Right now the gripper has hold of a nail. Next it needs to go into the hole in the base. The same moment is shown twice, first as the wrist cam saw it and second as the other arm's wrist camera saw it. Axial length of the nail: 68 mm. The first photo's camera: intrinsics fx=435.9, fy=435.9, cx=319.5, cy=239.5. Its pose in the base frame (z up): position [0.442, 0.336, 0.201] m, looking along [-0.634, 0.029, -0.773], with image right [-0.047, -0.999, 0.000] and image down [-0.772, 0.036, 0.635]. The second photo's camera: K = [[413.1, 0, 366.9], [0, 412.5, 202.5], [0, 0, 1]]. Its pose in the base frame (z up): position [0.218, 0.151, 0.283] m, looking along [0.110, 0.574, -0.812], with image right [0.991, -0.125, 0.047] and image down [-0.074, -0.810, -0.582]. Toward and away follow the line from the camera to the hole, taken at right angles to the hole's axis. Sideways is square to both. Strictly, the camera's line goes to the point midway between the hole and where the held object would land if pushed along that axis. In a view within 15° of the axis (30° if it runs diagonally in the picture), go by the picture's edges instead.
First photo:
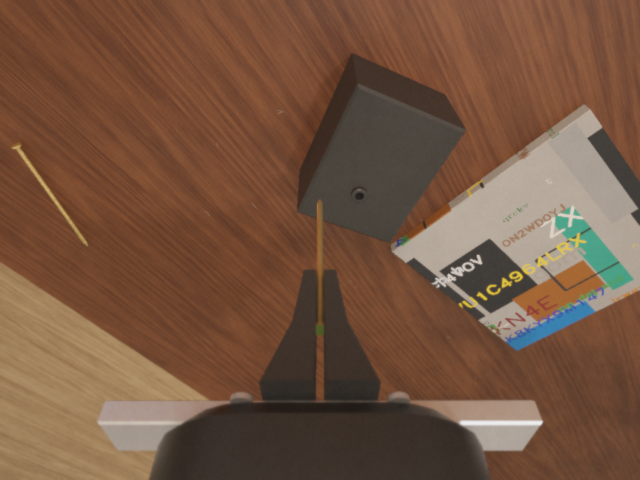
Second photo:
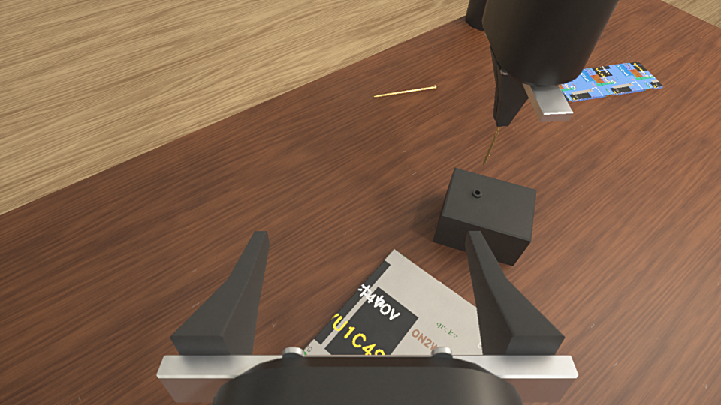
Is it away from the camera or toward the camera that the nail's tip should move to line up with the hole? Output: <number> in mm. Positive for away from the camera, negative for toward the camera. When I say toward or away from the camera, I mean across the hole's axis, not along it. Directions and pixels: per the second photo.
-17.8
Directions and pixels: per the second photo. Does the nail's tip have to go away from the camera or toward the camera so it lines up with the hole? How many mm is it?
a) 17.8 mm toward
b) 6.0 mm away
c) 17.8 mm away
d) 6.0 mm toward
a
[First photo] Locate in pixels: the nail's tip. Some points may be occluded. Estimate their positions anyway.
[319, 199]
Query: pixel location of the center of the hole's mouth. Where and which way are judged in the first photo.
[359, 196]
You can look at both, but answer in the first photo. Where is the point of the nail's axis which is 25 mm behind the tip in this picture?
[319, 237]
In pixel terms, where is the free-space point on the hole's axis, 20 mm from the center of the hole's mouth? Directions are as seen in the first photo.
[362, 223]
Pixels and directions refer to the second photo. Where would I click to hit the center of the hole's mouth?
[477, 192]
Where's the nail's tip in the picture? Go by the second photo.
[483, 165]
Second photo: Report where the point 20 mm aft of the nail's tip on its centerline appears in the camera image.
[490, 147]
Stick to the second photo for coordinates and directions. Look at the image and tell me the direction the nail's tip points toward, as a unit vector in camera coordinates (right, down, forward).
[-0.05, 0.58, 0.81]
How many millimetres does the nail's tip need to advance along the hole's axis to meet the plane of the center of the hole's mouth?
10.5 mm
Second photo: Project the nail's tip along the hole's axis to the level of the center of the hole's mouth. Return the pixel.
[479, 174]
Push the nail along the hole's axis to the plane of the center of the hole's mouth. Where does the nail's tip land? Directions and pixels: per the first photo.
[319, 185]
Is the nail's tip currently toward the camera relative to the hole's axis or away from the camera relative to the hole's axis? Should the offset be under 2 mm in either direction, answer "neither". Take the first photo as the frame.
Toward
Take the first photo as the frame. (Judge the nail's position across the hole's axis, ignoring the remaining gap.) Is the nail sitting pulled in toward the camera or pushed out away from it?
Pulled in toward the camera, 7.1 mm.
